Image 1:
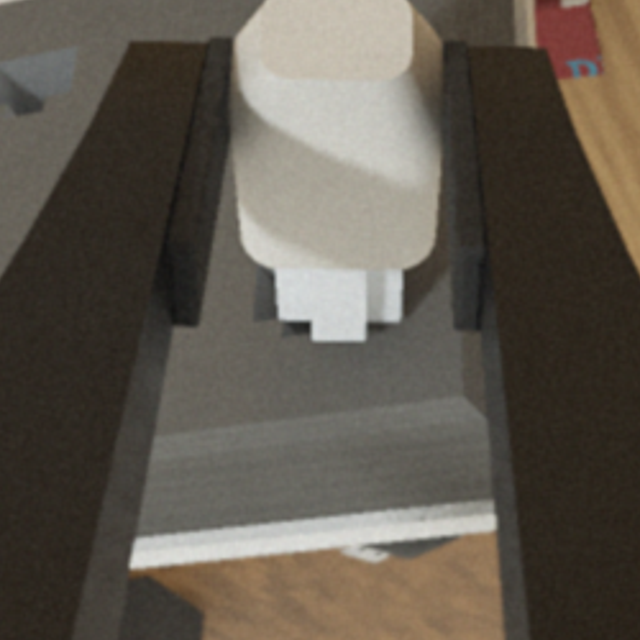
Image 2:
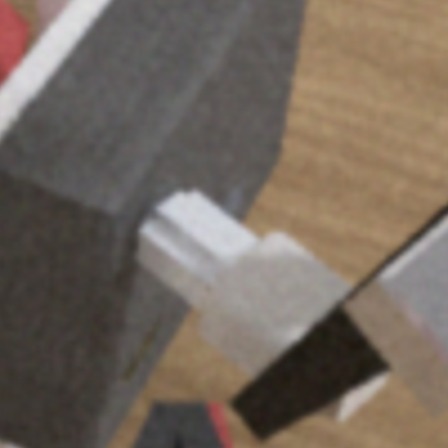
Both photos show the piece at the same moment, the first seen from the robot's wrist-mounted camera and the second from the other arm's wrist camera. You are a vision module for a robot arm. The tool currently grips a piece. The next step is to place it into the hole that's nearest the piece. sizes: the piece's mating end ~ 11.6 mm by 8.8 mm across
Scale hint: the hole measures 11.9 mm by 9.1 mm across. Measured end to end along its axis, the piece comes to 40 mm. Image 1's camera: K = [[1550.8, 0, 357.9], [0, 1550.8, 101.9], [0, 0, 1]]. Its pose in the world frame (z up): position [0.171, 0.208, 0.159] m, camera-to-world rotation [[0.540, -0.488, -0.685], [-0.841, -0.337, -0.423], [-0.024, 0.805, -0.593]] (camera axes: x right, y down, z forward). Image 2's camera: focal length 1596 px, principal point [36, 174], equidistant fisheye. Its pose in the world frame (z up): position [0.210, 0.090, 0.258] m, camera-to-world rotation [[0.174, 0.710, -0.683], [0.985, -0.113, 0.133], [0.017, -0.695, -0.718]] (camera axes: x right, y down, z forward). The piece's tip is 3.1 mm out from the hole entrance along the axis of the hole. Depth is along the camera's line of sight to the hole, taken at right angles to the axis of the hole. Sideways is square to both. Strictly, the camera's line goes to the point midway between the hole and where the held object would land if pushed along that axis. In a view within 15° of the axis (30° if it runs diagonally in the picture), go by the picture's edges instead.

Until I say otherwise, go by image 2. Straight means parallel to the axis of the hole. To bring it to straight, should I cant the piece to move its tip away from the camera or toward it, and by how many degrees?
Tip toward the camera, 12°

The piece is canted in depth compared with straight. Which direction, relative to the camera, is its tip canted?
Away from the camera

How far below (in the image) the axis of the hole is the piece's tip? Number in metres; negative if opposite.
0.0013

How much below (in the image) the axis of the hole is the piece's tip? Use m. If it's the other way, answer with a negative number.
0.0013

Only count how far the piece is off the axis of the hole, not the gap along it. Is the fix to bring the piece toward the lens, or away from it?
Away from the lens, 5.5 mm.

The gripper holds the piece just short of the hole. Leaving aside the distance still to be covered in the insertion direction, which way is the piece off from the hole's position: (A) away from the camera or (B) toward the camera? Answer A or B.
B

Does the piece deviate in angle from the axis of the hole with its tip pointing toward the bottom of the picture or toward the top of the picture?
Up

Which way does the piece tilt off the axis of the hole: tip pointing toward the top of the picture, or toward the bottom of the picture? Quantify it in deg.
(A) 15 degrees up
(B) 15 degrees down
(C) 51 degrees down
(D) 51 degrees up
A

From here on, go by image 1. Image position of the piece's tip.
[340, 291]

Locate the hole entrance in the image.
[309, 284]

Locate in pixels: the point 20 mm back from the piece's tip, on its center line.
[338, 176]

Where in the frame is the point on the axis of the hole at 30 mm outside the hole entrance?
[186, 119]

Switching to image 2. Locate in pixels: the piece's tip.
[164, 224]

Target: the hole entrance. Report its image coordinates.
[156, 211]

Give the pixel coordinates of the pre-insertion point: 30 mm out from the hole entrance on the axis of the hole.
[340, 283]

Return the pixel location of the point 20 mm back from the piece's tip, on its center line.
[264, 302]

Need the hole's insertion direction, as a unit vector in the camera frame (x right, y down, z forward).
[-0.88, -0.35, 0.31]

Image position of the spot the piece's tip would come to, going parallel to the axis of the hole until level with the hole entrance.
[145, 216]

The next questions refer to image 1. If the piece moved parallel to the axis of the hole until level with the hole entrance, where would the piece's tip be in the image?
[351, 306]
